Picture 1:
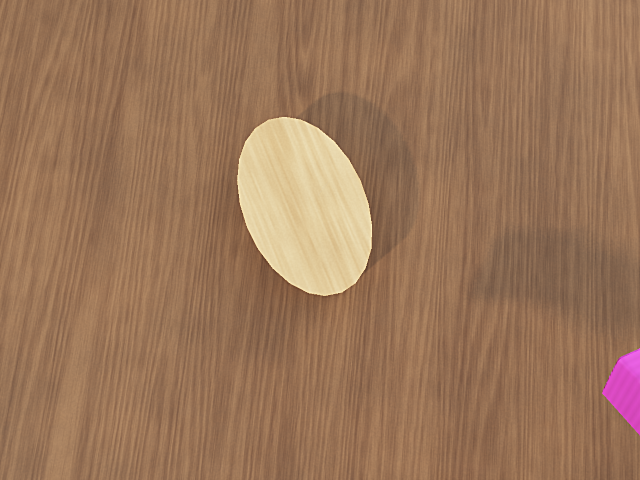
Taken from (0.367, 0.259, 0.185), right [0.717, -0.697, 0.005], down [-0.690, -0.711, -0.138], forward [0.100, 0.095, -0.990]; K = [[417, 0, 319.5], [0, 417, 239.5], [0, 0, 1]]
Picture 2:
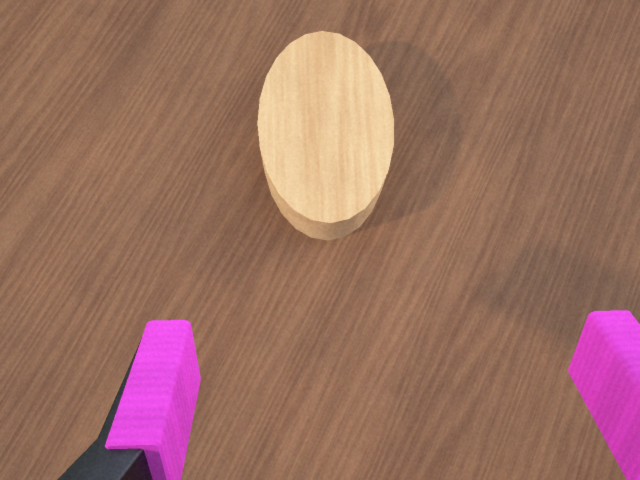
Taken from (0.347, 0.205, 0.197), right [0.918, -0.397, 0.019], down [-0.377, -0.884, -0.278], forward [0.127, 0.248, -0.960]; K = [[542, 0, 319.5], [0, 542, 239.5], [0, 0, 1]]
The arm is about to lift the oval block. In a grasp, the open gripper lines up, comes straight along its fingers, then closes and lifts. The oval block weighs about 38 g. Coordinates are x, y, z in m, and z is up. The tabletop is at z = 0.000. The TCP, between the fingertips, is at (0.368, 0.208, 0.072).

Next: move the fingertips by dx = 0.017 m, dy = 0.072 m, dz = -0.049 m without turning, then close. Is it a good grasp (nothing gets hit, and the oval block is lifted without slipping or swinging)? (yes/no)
yes

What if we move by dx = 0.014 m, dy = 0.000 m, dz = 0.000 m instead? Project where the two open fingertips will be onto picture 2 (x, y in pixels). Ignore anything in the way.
(256, 326) and (630, 318)

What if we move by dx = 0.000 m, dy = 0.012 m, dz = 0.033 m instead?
(135, 272) and (630, 263)
